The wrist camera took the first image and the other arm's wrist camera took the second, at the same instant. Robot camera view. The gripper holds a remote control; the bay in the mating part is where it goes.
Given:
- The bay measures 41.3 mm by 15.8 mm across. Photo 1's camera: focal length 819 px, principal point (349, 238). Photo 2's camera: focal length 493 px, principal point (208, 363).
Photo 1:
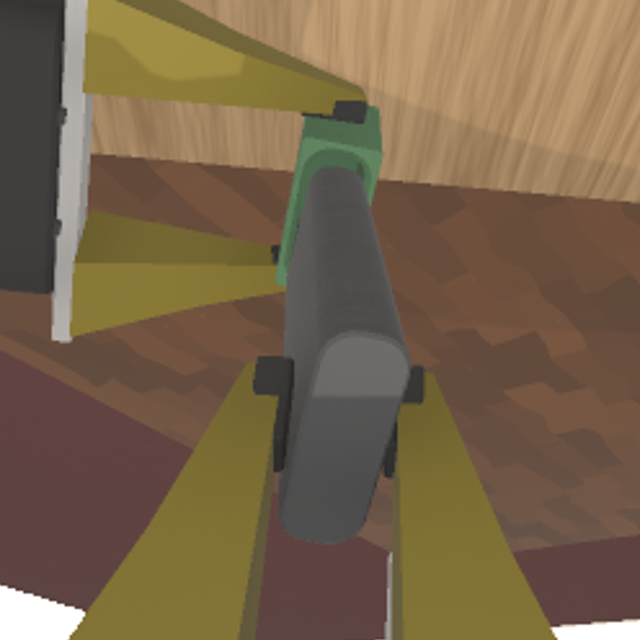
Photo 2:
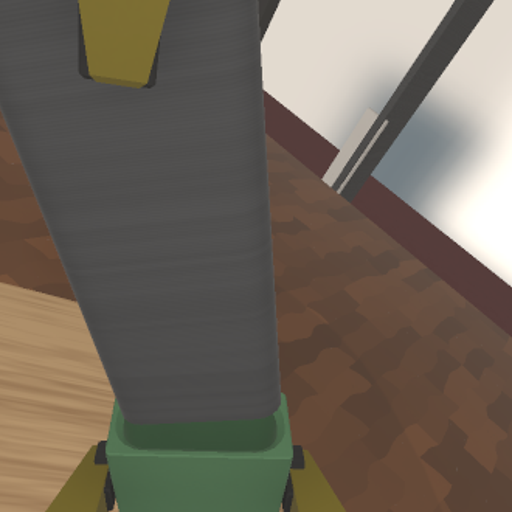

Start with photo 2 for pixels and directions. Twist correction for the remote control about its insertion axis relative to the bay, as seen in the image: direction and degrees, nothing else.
counterclockwise 2°

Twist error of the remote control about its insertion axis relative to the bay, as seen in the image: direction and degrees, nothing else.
clockwise 2°

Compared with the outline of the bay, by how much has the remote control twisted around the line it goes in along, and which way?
Clockwise, 2°.

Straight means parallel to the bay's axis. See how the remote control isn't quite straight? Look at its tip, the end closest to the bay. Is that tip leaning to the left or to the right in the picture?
Right

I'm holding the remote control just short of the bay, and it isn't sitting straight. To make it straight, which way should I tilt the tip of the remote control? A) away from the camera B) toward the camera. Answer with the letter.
A

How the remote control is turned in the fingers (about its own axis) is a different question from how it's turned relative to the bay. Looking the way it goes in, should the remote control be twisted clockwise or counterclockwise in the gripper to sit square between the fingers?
It should be twisted counterclockwise in the gripper.

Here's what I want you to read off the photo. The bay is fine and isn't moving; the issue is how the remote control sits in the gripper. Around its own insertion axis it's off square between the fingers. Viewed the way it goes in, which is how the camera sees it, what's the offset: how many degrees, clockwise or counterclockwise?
11 degrees clockwise
